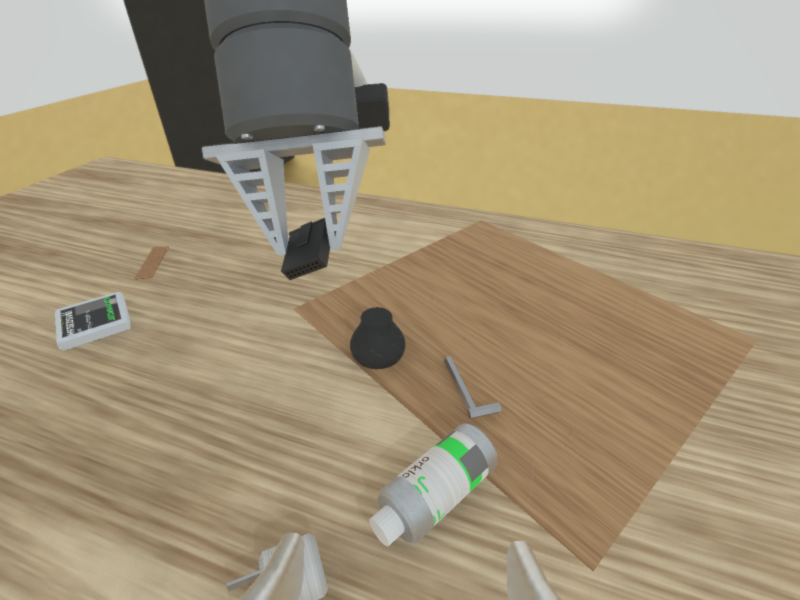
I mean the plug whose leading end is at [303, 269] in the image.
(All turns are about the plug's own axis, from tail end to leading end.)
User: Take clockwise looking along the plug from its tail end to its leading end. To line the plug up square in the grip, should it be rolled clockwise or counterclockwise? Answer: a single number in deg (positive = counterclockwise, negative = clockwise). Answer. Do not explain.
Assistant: 21
